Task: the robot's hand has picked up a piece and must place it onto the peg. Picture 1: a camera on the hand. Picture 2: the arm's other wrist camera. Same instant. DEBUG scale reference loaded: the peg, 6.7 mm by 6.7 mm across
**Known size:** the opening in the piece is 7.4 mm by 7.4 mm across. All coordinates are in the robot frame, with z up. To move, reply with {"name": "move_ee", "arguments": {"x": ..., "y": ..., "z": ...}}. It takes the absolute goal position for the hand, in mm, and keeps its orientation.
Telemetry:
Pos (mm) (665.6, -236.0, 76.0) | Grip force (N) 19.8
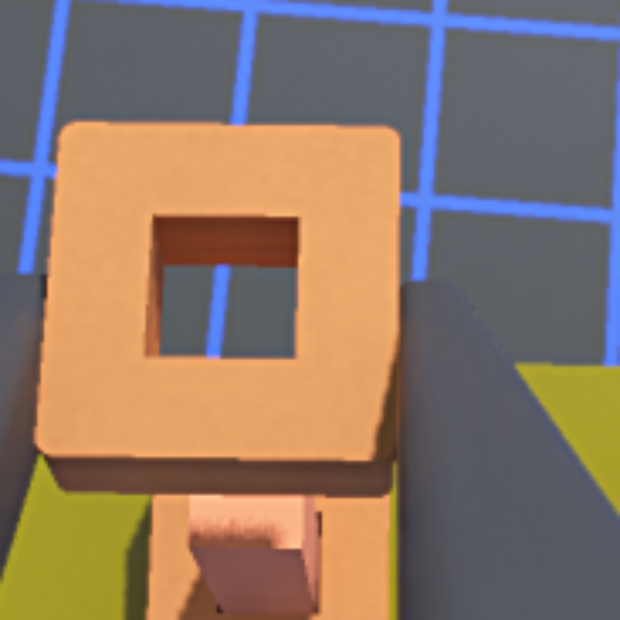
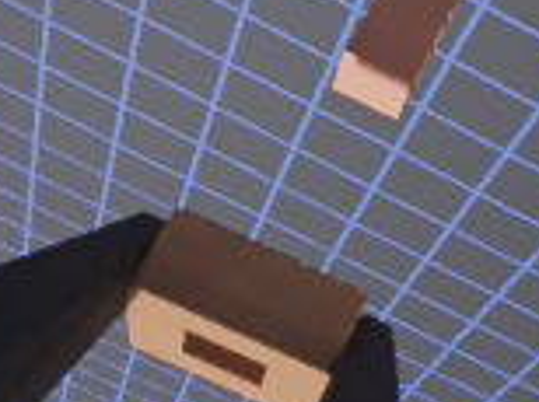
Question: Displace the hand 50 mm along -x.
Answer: {"name": "move_ee", "arguments": {"x": 615.6, "y": -236.0, "z": 76.0}}

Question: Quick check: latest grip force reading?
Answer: 19.8 N
